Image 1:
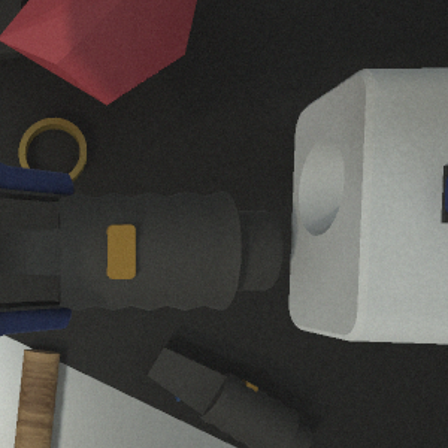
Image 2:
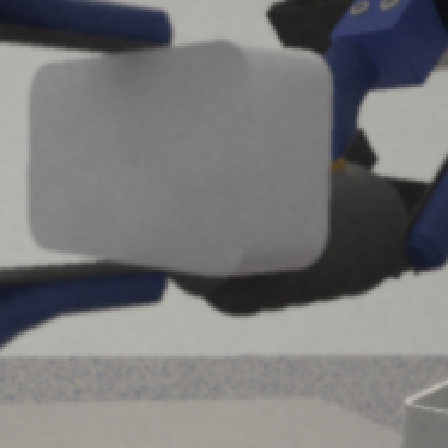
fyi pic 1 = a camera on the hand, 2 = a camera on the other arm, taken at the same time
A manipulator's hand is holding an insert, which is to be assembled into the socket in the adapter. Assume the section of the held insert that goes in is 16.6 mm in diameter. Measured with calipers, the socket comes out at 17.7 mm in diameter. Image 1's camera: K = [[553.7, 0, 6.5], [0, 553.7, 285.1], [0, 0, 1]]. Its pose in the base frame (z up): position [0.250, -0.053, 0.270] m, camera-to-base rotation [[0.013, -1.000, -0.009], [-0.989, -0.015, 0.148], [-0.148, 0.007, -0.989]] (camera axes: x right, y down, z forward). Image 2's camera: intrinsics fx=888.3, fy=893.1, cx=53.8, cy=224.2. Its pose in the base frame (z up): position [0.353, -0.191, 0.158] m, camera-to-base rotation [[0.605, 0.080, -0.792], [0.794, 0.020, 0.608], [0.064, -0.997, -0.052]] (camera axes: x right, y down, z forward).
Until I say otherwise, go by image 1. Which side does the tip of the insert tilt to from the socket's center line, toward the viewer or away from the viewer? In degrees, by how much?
Away, 1 degree
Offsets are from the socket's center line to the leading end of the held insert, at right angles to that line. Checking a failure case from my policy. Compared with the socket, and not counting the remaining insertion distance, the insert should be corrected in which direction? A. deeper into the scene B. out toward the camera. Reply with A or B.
B
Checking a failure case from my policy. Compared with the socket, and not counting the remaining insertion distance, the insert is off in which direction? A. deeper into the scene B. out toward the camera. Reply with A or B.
A
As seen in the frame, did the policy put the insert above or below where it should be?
Below
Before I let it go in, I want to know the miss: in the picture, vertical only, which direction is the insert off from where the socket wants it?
Down
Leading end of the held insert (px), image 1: (266, 250)
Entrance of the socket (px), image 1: (319, 187)
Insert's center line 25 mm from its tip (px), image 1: (143, 251)
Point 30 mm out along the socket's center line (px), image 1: (153, 186)
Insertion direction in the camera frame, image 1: [1.00, 0.03, -0.09]
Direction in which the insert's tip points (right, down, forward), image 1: [1.00, -0.01, -0.07]
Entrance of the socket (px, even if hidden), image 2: (229, 169)
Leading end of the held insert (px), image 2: (194, 245)
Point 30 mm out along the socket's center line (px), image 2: (356, 170)
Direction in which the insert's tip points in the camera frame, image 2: [-0.78, 0.06, -0.62]
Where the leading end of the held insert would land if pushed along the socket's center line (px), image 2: (172, 246)
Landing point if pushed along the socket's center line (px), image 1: (290, 251)
